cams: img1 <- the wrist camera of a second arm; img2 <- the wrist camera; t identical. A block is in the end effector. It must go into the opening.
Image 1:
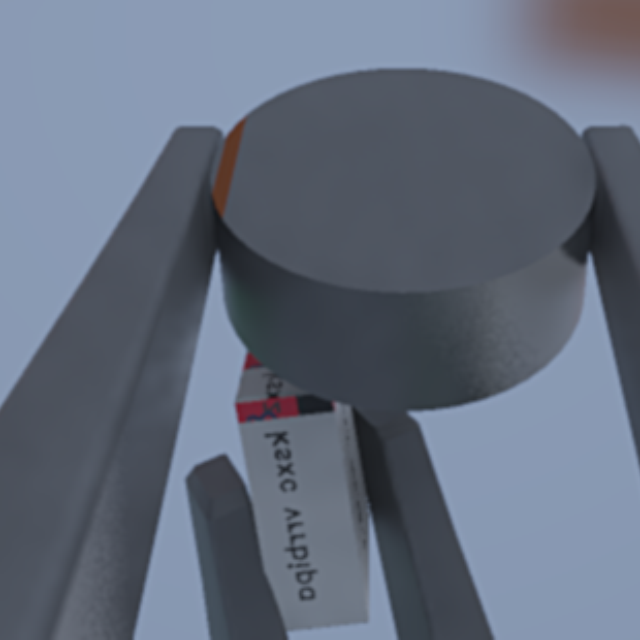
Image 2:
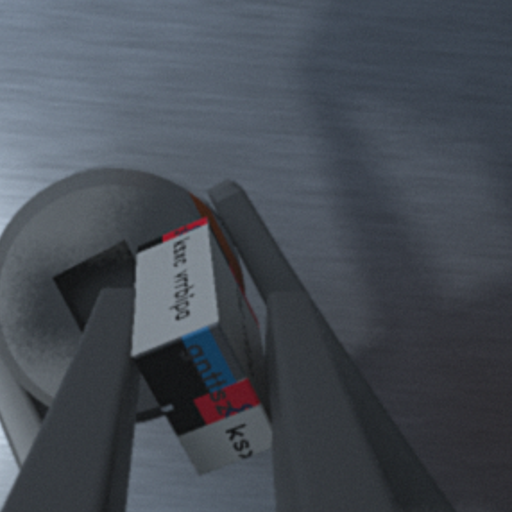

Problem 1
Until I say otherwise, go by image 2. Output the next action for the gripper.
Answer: Tilt the block's rear end 18 deg up in the image, pivoting on its tip. Twist it 2 deg counterclockwise, as seen from its rear end. Move the block 11.0 mm left and 6.0 mm down in the image. Then slide it straight in.

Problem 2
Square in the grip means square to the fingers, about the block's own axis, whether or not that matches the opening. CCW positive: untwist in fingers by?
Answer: -25°

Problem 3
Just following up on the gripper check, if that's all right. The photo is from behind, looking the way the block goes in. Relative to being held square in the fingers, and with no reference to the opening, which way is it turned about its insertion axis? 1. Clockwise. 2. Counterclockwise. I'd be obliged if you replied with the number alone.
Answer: 2
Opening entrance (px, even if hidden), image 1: (406, 303)
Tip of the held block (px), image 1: (289, 352)
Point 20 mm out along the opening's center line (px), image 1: (406, 440)
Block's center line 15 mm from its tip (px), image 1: (310, 477)
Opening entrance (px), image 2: (119, 316)
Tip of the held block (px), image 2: (198, 283)
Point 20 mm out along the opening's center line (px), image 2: (109, 351)
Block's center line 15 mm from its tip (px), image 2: (203, 342)
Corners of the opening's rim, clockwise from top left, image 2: (51, 277), (124, 239), (186, 356), (113, 392)
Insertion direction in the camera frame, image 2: [0.00, -0.08, 1.00]
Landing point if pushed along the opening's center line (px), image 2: (197, 274)
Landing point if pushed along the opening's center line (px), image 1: (285, 300)
